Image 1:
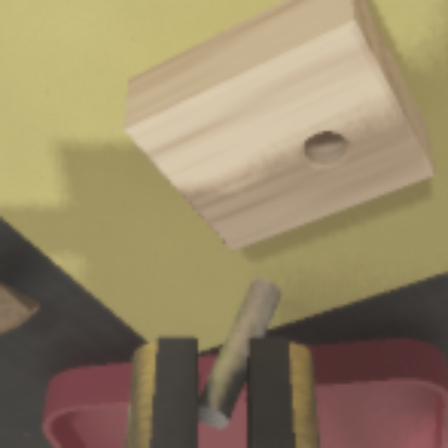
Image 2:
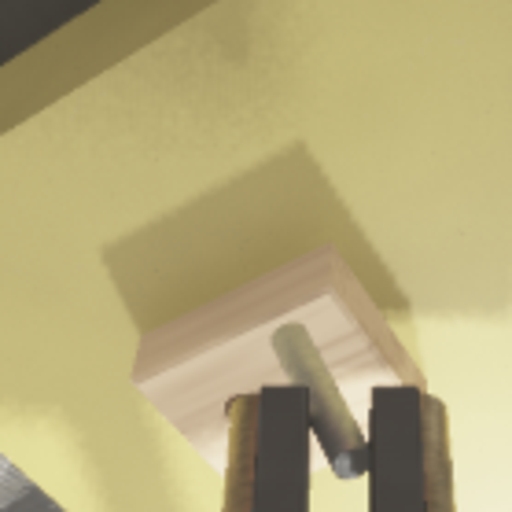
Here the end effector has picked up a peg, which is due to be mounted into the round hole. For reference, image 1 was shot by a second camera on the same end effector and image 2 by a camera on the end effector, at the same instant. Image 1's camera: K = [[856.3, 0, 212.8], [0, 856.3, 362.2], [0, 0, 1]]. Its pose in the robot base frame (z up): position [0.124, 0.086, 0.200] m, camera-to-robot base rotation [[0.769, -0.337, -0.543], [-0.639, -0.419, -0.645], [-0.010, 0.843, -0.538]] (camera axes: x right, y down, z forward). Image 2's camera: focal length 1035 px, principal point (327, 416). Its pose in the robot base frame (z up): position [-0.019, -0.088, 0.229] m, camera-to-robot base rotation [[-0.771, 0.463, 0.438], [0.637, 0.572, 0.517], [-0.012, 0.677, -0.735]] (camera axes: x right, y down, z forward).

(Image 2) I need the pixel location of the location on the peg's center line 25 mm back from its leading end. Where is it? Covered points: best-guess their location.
(344, 446)

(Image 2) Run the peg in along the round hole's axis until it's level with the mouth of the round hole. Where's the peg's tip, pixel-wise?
(291, 298)

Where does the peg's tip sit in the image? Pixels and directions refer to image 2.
(289, 338)

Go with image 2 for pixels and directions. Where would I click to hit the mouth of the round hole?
(244, 411)

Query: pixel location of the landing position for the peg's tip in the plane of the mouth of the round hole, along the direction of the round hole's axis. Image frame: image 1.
(264, 247)

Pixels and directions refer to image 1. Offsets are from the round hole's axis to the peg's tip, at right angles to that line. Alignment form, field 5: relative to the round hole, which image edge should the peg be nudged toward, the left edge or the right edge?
Right edge

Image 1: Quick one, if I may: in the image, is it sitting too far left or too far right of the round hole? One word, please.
left

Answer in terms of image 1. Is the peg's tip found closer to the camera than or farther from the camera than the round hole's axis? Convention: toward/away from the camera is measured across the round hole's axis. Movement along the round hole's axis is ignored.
farther

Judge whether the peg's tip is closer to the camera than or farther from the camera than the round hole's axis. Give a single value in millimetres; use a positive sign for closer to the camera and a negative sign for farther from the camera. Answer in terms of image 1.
-24

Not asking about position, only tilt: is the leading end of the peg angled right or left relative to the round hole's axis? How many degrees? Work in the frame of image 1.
right, 20°

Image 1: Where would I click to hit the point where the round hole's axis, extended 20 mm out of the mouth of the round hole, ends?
(333, 243)

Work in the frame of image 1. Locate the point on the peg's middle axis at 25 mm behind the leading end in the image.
(218, 400)

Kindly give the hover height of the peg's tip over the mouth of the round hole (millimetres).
10 mm

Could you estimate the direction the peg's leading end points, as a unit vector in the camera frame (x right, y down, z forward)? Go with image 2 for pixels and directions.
[-0.33, -0.65, 0.69]

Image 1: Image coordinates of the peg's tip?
(265, 290)

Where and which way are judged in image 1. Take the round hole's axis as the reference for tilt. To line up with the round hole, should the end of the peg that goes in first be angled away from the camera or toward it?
toward

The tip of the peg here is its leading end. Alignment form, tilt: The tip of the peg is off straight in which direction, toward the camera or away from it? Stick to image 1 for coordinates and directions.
The tip is off straight by 3° away from the camera.

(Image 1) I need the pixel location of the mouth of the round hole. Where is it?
(325, 150)

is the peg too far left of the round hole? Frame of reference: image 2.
no

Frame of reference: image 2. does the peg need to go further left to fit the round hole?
yes

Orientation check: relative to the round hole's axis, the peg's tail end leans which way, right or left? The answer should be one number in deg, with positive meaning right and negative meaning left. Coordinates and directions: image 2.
+20

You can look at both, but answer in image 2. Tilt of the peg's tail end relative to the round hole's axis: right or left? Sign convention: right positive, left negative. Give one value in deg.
+20
